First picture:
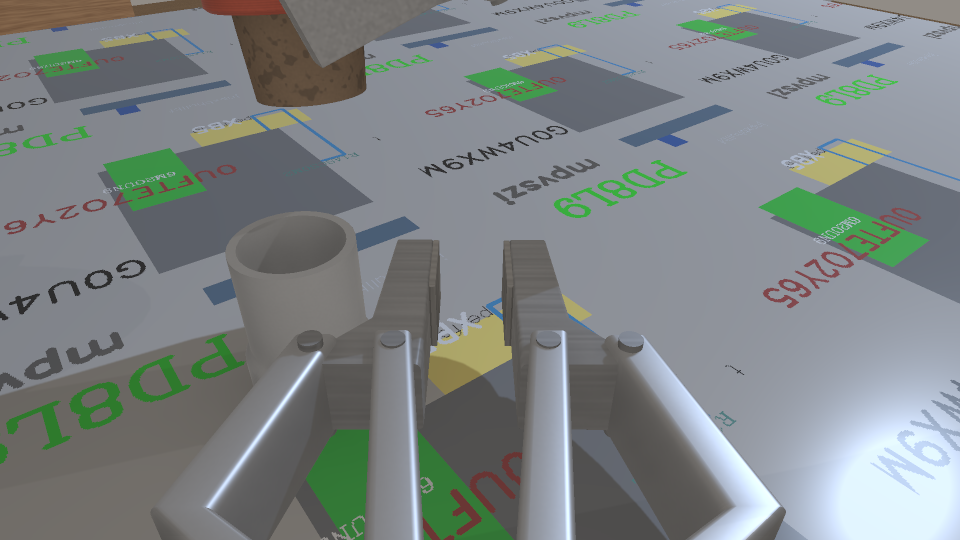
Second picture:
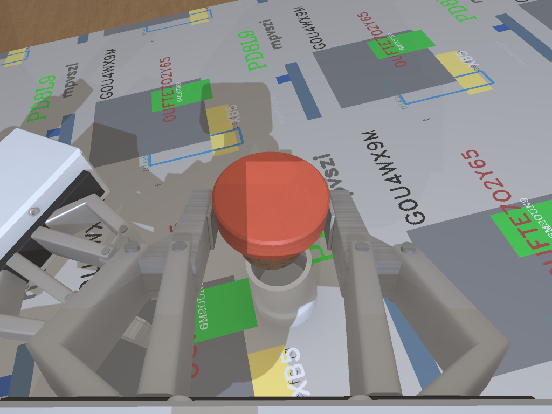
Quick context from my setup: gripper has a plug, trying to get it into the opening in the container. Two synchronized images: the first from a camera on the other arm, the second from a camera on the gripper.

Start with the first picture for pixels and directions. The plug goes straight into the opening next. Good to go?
Not yet. Tilt the plug's upper end 7° nearer to the camera, pivoting on its lower end. Shift the plug 13.0 mm to the left and 2.9 mm nearer to the camera. Then push it straight in.
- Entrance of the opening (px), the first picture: [291, 242]
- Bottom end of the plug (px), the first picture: [312, 92]
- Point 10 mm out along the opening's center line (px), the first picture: [286, 214]
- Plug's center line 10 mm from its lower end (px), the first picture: [305, 55]
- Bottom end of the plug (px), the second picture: [270, 240]
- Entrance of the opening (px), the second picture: [278, 259]
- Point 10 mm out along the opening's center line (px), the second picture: [276, 251]
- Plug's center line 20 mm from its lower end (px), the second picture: [271, 216]
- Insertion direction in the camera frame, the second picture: [0.11, 0.58, 0.81]
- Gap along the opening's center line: 45.1 mm
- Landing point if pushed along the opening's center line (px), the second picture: [280, 280]
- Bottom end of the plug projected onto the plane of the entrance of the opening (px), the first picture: [333, 231]

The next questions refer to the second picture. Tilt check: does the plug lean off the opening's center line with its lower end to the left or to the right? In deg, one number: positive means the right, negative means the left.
-7

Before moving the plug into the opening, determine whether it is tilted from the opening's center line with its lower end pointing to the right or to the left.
Left
